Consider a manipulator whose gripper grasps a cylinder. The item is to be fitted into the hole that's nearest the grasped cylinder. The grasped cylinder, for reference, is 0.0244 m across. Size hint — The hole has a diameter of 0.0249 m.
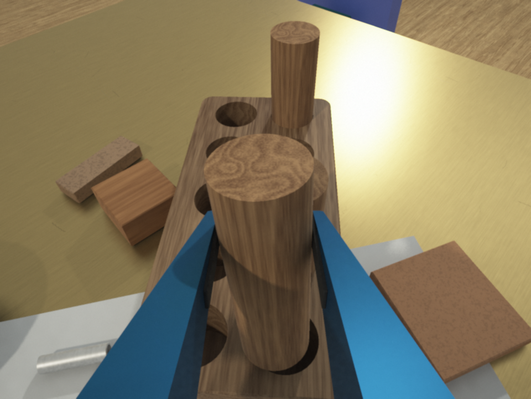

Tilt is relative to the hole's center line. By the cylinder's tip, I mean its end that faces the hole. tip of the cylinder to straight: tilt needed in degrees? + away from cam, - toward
+6.3°
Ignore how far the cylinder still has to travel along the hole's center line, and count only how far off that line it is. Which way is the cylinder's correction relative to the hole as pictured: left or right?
Right
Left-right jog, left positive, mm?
-3.4 mm
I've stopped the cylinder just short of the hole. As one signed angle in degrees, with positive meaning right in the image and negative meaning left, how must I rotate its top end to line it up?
2.6°
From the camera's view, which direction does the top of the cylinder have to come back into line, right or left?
Right
